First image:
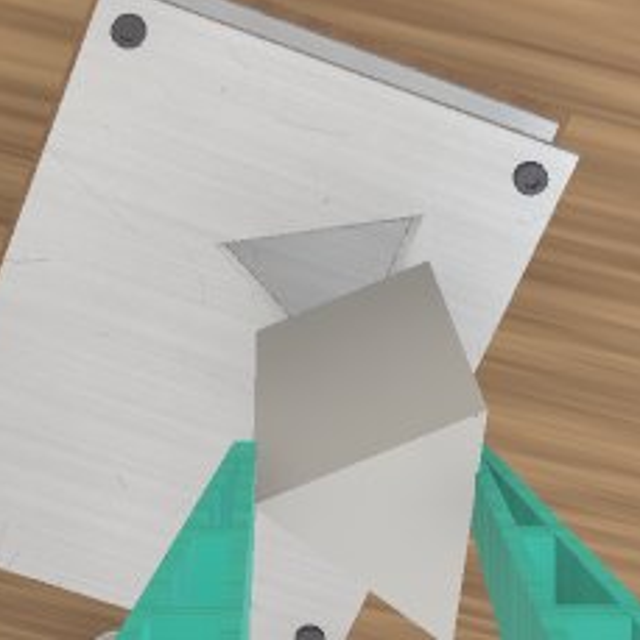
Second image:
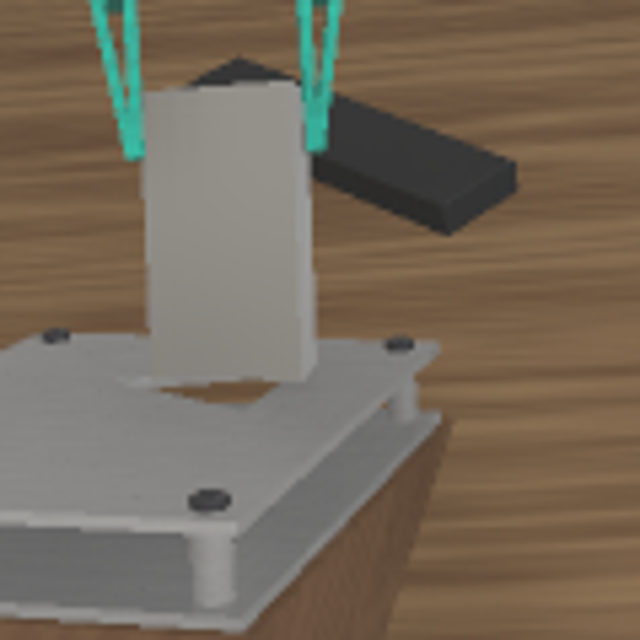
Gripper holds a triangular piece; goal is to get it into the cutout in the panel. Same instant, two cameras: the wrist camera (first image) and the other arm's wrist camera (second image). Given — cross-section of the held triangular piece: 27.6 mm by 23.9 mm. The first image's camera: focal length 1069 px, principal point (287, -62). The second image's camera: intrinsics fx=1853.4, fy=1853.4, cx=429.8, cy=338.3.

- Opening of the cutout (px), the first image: (327, 284)
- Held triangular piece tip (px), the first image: (362, 343)
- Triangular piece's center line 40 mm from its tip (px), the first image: (394, 506)
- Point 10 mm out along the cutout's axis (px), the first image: (329, 322)
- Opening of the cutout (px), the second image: (222, 383)
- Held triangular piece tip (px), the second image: (256, 374)
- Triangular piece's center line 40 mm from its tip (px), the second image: (246, 107)
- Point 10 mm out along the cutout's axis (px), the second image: (218, 320)
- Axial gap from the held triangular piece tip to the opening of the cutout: 2.9 mm
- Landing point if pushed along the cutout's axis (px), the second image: (257, 393)
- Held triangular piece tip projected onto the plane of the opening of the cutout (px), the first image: (361, 331)
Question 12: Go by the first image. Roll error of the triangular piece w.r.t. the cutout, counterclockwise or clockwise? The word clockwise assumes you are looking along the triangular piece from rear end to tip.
Counterclockwise
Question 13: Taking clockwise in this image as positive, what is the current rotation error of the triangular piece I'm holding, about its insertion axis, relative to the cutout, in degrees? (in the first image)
-14°
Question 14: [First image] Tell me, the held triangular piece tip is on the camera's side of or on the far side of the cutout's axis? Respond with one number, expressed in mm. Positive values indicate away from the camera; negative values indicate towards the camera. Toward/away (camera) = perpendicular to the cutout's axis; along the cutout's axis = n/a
+8.5
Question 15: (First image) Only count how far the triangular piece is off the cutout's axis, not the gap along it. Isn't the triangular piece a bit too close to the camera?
No
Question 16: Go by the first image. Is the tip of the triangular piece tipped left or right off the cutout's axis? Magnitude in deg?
Left, 2 degrees
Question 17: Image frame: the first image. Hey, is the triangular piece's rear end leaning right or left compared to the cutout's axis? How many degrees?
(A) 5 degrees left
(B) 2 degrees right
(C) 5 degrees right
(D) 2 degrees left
B
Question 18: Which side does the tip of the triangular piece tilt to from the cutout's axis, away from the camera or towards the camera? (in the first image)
Away
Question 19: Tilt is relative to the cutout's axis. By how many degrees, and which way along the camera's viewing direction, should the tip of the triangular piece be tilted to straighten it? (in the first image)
8° toward the camera
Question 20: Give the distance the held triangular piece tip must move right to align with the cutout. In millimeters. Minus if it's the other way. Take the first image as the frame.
-4.5
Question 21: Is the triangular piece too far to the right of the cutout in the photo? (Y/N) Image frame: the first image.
Y
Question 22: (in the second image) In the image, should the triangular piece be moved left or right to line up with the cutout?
Left
